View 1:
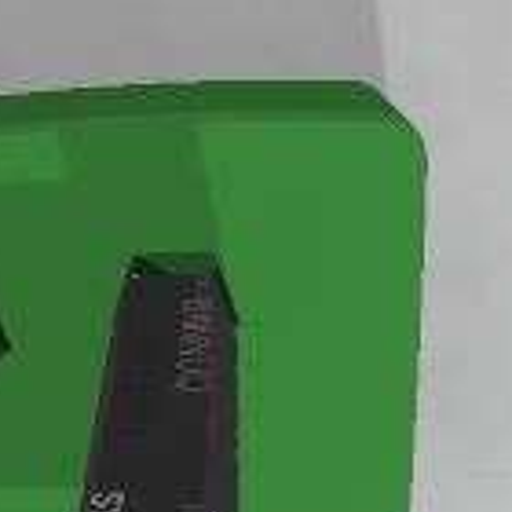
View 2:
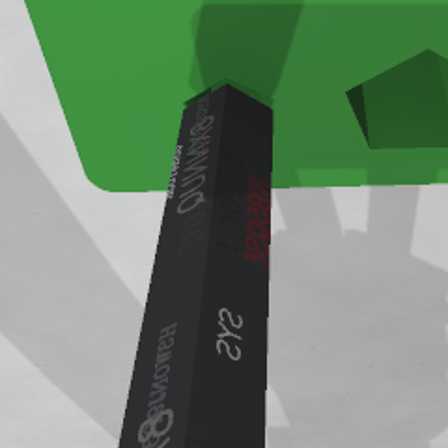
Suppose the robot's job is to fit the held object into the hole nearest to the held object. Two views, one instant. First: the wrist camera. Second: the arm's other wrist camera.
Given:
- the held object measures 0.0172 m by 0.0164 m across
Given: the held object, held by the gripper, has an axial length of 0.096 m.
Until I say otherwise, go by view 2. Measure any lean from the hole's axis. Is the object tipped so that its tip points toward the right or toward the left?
Its tip points toward the right.
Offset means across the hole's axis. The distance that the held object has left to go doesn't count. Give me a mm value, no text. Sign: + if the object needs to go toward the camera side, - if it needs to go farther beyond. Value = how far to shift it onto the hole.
-1.0
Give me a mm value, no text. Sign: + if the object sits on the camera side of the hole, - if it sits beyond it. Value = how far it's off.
1.0
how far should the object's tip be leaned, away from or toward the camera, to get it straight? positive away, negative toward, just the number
-10°
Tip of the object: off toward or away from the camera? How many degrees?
Away, 10°
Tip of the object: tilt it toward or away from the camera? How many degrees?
Toward, 10°
